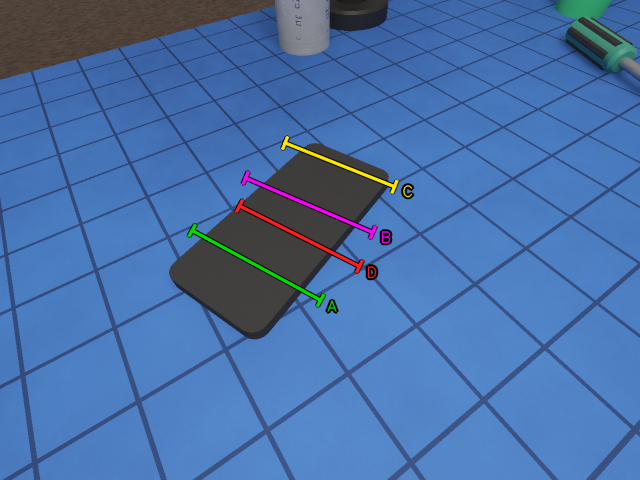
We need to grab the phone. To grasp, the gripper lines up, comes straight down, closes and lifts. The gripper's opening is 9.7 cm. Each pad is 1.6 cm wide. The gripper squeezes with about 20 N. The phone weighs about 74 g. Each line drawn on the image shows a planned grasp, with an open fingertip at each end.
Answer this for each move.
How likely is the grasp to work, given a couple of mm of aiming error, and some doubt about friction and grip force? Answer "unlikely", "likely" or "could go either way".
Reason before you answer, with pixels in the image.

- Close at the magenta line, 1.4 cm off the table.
Open fingertips: (245, 177) and (372, 232)
Way in: clear.
Between the pads: nothing. They close 0.5 cm short of it.
Answer: unlikely
